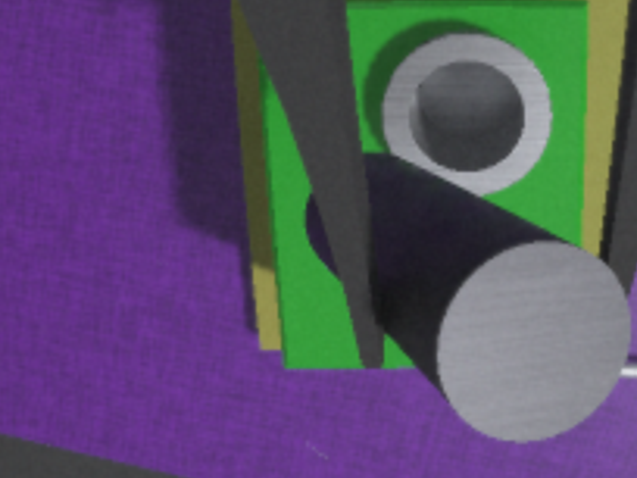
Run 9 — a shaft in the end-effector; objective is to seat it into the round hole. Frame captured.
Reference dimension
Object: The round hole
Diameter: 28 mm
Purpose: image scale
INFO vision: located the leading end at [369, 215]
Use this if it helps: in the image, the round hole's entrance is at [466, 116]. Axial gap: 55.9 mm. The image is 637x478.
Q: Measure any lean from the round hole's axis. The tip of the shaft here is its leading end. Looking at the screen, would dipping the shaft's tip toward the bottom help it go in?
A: No

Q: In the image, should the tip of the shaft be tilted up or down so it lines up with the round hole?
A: up

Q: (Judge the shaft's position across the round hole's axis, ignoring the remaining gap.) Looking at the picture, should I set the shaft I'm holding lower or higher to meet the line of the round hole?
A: higher

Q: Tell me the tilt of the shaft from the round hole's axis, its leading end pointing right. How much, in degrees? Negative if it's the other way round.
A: -21

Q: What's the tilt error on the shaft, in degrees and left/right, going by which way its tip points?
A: 21° left

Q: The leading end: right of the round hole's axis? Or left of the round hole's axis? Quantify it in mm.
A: 17.7 mm left

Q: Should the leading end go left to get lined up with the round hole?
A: no
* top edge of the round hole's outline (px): [466, 60]
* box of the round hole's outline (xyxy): [409, 61, 524, 171]
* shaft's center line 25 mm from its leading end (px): [406, 243]
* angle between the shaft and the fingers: 58 degrees
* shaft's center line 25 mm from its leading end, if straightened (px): [354, 258]
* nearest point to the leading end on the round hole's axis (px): [461, 173]
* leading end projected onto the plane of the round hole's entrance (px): [394, 150]
